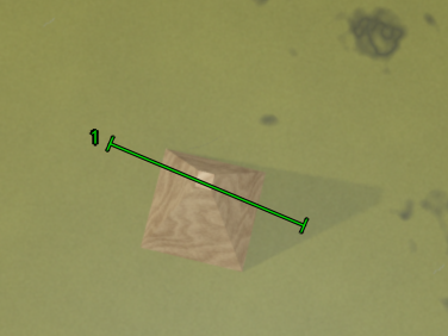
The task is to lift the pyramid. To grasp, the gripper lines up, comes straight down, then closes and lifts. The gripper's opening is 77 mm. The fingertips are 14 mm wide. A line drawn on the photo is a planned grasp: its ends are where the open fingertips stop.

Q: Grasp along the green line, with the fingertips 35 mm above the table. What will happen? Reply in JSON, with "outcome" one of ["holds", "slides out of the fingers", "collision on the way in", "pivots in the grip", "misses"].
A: {"outcome": "holds"}
